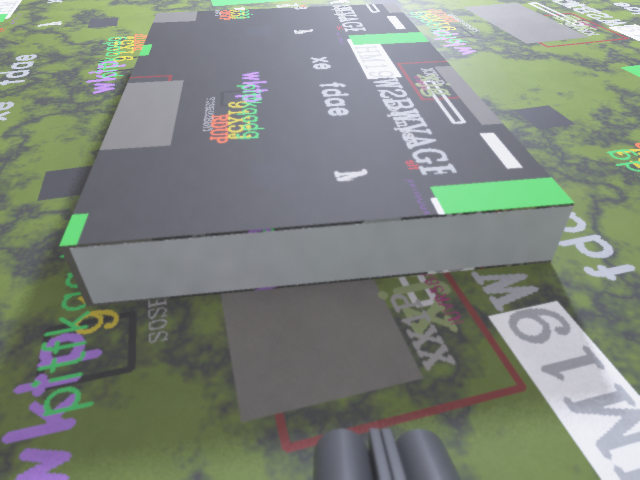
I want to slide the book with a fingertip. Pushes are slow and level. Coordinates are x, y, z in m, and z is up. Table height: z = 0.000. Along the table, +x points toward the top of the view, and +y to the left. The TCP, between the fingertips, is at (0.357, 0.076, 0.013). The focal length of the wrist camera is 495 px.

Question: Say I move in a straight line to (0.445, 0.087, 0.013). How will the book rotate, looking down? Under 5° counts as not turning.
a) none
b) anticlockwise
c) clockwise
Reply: a

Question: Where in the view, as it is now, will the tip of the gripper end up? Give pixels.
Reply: (317, 193)

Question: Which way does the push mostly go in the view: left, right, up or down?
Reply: up

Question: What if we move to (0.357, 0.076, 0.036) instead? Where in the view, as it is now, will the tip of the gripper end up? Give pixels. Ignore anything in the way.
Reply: (391, 404)

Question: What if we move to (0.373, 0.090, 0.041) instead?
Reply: (293, 298)

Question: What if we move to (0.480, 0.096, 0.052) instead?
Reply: (287, 25)

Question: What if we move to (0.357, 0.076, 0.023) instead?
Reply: (384, 451)

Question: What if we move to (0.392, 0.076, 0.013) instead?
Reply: (365, 324)
